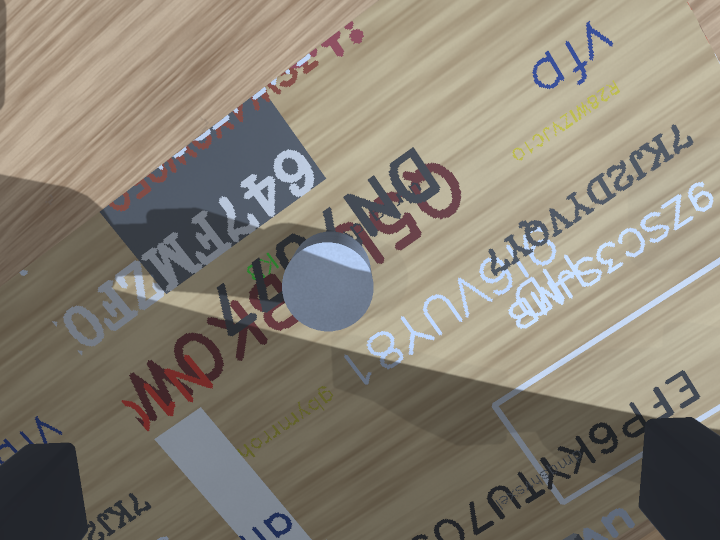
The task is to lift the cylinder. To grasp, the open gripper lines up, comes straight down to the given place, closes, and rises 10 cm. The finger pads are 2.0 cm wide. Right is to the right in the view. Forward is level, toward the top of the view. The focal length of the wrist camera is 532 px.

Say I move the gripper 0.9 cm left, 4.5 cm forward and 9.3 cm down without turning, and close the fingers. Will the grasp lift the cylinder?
No

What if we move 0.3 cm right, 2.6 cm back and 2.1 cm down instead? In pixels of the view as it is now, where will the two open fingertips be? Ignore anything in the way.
(148, 532) and (595, 513)

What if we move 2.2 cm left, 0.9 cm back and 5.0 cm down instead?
(94, 411) and (469, 396)

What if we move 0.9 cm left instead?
(32, 489) and (593, 466)

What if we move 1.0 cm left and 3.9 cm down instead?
(119, 398) and (526, 382)
